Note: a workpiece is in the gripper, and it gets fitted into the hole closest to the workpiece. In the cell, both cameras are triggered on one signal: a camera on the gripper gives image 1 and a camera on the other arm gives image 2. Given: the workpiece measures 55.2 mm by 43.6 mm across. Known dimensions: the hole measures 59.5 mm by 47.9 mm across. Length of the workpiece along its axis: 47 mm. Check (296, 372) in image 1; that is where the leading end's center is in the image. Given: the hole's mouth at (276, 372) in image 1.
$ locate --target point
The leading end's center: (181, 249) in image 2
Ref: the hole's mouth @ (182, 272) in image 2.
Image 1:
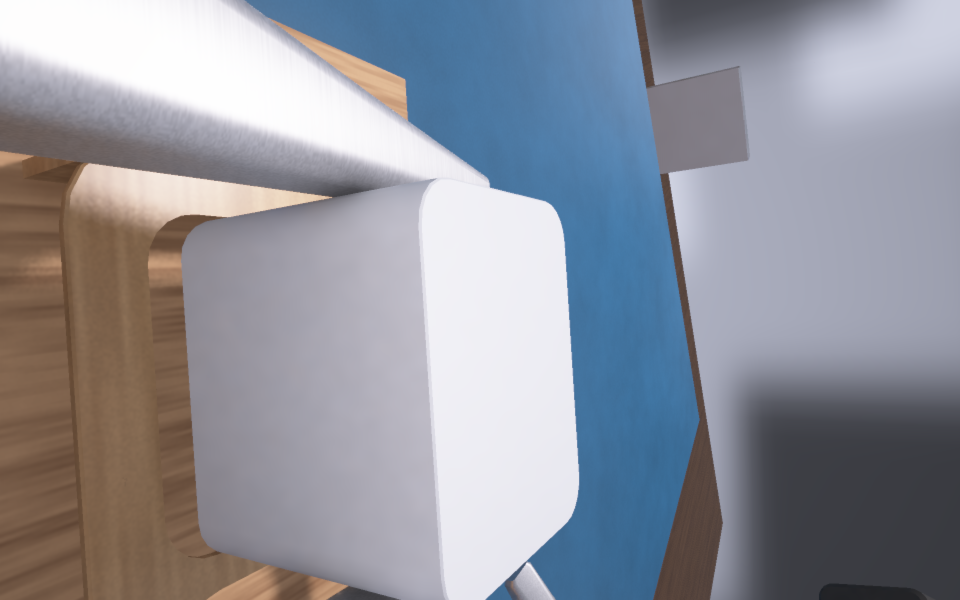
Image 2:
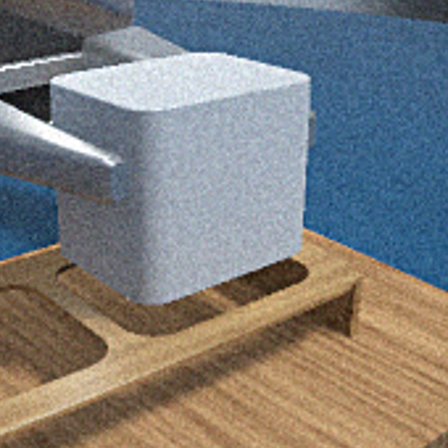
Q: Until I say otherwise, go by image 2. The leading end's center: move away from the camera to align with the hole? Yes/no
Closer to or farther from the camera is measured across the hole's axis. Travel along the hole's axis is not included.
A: no

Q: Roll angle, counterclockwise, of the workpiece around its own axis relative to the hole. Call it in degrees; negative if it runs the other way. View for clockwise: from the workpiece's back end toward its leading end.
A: 0

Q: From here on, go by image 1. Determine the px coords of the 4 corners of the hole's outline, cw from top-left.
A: (144, 209), (351, 228), (368, 485), (168, 577)

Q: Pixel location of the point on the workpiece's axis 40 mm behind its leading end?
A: (476, 375)

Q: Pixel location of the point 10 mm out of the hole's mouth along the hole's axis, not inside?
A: (312, 372)

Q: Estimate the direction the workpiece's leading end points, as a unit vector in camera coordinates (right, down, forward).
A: [-0.86, 0.05, 0.51]

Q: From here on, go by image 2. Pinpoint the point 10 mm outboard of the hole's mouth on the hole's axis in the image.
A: (182, 238)

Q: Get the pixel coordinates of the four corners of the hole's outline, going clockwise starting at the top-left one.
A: (42, 272), (209, 219), (323, 273), (145, 344)

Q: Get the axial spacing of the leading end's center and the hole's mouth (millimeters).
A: 7 mm

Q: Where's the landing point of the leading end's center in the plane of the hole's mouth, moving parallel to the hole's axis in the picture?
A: (181, 271)

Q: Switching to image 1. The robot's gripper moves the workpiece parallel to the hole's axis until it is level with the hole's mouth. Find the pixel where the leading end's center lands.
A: (272, 371)
